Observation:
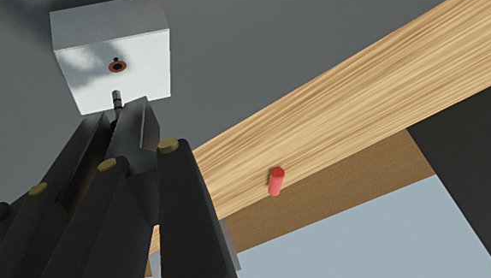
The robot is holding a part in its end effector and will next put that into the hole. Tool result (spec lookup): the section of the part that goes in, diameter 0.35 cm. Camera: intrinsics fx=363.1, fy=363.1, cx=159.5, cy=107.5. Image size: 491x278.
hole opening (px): [117, 66]
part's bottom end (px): [115, 91]
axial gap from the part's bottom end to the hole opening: 8 mm
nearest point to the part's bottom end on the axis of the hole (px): [120, 83]
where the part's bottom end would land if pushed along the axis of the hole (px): [112, 75]
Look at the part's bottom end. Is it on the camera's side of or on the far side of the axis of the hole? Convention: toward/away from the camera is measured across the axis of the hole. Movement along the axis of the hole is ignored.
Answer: far side
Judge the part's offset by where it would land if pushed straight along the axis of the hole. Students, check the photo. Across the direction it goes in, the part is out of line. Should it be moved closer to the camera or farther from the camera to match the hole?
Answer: Closer
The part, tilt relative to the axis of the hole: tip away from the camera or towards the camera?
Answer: towards
